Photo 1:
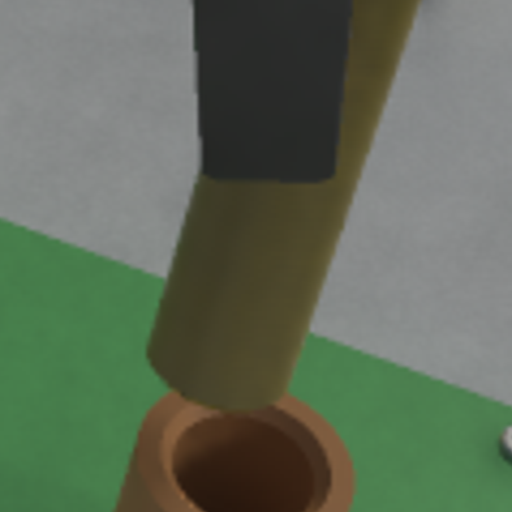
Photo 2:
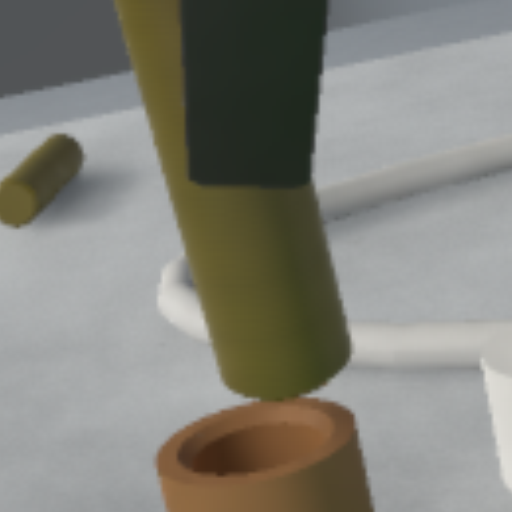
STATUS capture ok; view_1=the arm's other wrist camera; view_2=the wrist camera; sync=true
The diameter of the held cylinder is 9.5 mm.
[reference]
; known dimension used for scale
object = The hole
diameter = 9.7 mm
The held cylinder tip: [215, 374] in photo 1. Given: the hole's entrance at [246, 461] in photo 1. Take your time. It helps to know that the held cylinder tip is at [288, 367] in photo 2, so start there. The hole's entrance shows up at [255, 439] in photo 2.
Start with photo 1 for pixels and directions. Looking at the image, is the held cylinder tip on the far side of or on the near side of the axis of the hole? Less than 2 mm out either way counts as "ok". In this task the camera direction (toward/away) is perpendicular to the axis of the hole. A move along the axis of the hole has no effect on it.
ok
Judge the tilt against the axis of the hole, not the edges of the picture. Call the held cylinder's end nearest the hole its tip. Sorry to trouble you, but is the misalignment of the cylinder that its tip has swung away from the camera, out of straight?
No
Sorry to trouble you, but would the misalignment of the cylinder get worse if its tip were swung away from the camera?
No
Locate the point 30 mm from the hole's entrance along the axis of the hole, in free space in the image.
[376, 115]
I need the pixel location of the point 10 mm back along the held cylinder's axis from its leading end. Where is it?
[256, 244]
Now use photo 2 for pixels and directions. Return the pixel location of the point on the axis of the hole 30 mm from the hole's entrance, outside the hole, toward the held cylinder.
[165, 35]
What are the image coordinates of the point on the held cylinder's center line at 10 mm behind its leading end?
[256, 245]
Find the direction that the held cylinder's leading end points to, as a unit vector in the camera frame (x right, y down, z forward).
[0.23, 0.87, 0.45]
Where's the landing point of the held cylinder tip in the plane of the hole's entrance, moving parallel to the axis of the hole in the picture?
[303, 440]
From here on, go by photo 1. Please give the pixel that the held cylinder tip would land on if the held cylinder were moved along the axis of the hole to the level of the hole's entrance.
[195, 431]
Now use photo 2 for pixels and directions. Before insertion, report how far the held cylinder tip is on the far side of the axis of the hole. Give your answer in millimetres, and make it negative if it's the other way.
-2.1
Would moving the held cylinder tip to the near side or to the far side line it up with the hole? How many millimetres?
far side, 2.1 mm
